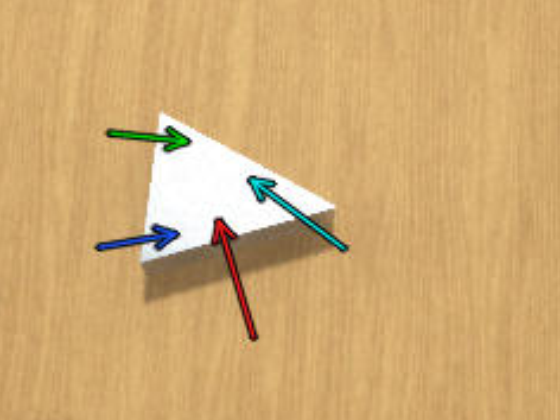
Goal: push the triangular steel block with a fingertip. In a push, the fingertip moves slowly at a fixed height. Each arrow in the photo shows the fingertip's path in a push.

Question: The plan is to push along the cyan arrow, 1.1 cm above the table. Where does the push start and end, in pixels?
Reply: From (344, 248) to (251, 180)

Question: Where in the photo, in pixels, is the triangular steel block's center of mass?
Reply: (213, 201)

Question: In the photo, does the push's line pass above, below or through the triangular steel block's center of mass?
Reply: Above it

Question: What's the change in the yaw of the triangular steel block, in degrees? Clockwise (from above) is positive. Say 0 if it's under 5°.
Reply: -46
